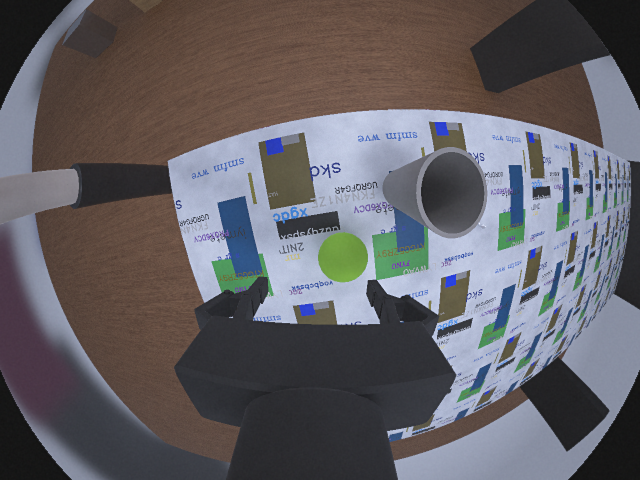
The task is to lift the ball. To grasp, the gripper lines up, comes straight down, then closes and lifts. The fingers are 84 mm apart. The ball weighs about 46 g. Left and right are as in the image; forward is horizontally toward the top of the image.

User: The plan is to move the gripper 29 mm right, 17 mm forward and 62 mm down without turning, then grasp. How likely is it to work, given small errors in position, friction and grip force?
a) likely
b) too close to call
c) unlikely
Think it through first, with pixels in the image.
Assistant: Open fingertips: (306, 245) and (381, 247)
Their height above the table: 17 mm
Way in: clear.
The fingers overlap it by 36 mm from their tips.
Width at the pads: 52 mm
Once gripped, the pads press on it about 10° from head-on.
Weight: about 46 g
Center of mass: (343, 257), 9 mm horizontally from the middle of where it's gripped
The pads can hold that.
Answer: a
